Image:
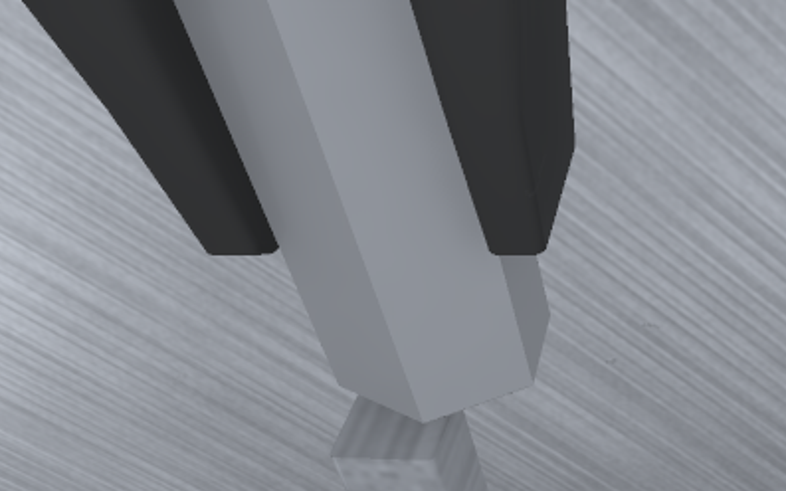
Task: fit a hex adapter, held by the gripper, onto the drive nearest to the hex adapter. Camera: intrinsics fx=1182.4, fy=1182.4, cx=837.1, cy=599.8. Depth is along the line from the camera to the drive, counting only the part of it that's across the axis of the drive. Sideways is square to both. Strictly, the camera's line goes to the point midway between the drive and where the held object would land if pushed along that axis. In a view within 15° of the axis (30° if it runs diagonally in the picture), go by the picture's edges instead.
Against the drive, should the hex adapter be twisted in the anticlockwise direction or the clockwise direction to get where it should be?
clockwise
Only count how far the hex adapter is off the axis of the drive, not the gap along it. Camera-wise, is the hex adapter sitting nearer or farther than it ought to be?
farther
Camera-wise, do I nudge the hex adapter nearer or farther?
nearer
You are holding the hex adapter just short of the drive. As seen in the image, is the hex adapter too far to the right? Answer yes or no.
Yes
